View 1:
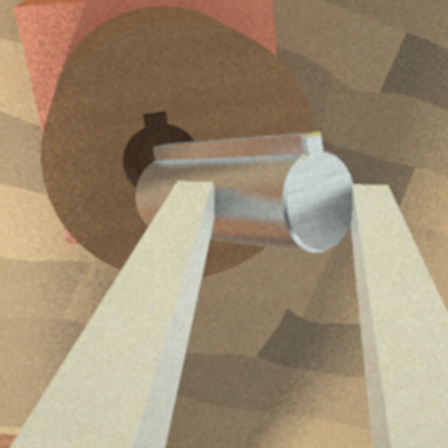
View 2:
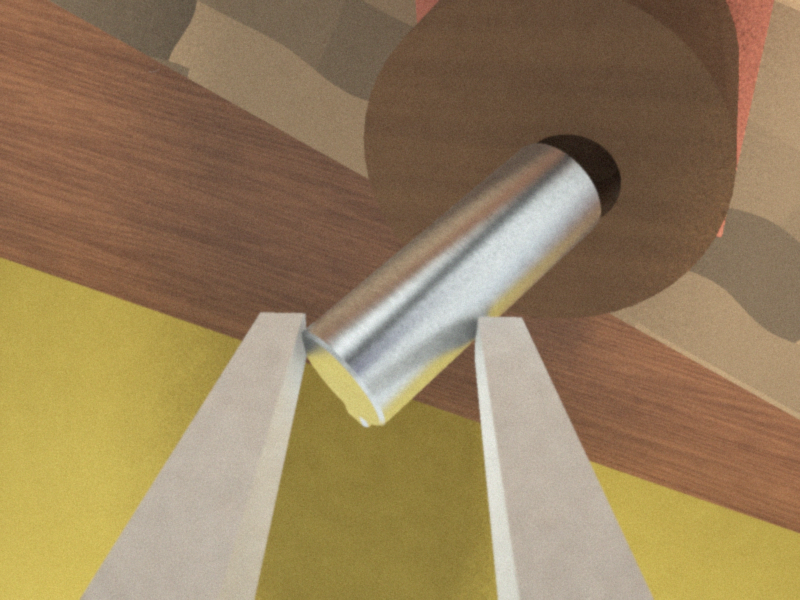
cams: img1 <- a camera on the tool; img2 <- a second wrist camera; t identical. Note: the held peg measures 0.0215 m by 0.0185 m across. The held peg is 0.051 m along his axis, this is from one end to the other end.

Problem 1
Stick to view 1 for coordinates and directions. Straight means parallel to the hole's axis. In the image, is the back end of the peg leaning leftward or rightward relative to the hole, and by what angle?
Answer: Rightward, 30°
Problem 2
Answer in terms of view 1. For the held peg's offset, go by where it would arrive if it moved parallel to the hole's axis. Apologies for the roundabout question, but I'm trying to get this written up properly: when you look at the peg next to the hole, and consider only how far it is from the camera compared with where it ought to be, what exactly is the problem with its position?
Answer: It's too far from the camera
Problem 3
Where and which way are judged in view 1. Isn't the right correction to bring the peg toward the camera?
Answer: Yes
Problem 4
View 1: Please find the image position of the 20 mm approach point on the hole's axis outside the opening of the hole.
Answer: (170, 187)
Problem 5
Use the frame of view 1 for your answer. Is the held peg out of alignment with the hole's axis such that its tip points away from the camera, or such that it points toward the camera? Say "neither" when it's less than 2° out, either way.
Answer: Away
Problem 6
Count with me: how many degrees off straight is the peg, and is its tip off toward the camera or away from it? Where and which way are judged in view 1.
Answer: 10 degrees, away from the camera.
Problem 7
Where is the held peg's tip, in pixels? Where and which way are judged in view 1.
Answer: (169, 195)
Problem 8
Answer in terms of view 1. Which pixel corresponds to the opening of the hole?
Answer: (161, 160)
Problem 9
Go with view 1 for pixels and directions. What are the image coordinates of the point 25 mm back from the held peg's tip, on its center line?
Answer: (233, 197)
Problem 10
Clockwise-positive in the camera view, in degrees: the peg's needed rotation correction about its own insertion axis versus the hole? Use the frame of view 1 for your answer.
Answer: -3°
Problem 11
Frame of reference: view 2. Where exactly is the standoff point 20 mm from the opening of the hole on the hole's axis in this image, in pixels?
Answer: (546, 240)
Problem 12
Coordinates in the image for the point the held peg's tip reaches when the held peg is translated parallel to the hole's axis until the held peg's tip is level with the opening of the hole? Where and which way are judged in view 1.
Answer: (164, 179)
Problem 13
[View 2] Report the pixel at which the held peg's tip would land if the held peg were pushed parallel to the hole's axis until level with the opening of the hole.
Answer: (570, 156)
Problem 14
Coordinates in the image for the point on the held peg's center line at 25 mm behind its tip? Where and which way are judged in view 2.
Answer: (459, 275)
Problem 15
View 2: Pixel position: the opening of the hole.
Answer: (567, 181)
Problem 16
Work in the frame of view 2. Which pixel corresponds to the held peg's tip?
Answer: (558, 187)
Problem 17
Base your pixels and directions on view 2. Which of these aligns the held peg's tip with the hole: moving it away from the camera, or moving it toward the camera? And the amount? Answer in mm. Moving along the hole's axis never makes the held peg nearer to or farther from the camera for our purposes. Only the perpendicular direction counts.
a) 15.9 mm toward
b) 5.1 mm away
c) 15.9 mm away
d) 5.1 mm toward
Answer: b
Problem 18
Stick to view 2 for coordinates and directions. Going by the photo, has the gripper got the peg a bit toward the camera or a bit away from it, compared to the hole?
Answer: A bit toward the camera, 5.1 mm.
